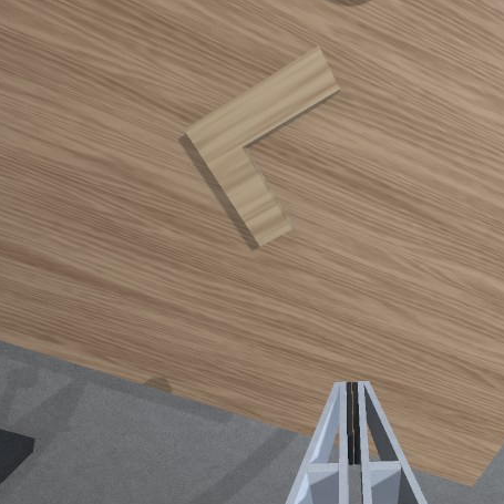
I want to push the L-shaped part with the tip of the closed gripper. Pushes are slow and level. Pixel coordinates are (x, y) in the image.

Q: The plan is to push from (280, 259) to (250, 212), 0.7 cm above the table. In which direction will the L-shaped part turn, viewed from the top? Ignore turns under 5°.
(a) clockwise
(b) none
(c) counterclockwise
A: a
